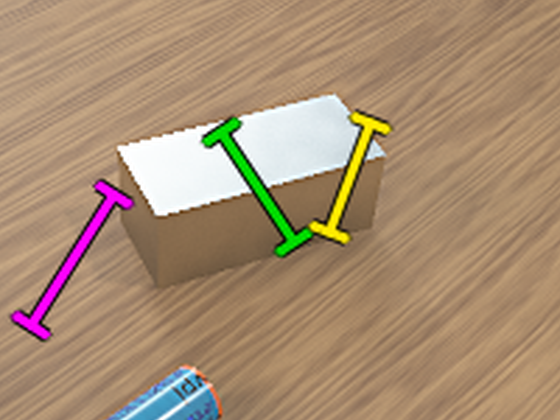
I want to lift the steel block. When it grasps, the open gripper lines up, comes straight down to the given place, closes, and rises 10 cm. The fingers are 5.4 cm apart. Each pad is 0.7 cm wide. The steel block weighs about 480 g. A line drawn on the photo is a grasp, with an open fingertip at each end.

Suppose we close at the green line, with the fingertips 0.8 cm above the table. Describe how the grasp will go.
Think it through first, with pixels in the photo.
Open fingertips: (221, 132) and (294, 242)
Way in: clear.
The fingers overlap it by 2.1 cm from their tips.
Width at the pads: 3.0 cm
Once gripped, the pads press on it head-on.
Weight: about 480 g
Center of mass: (249, 188), 0.6 cm horizontally from the middle of where it's gripped
The pads can hold that.
Answer: It's held firmly, and lifts cleanly.
